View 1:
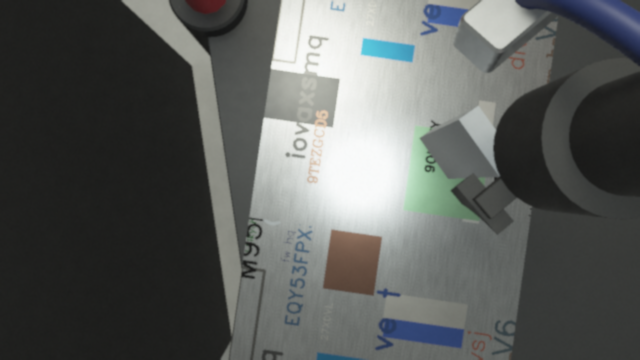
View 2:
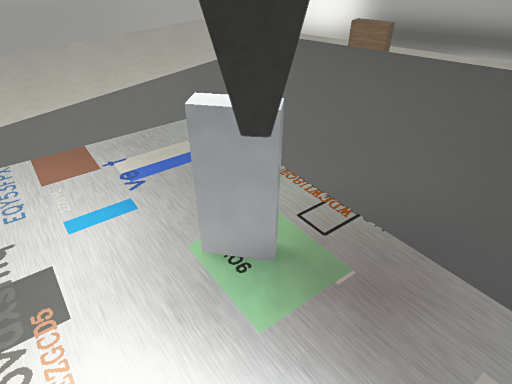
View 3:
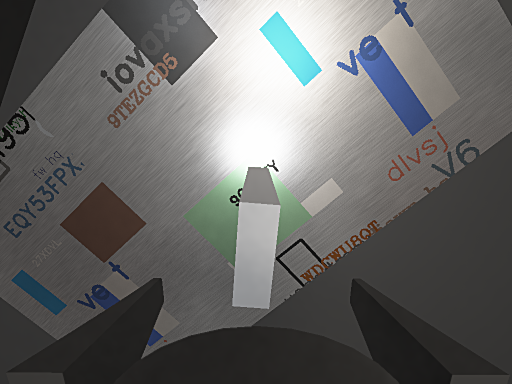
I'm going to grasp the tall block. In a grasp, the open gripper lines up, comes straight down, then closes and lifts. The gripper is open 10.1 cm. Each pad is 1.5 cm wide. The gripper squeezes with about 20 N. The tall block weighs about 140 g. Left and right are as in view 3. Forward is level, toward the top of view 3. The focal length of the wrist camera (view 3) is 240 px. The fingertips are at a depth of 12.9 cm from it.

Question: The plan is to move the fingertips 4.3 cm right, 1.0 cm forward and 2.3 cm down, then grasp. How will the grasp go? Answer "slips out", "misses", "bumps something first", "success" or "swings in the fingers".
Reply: bumps something first

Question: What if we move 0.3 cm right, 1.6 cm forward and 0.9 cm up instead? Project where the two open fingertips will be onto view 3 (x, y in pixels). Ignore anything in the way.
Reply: [159, 273] and [367, 273]

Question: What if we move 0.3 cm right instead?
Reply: [168, 289] and [356, 289]
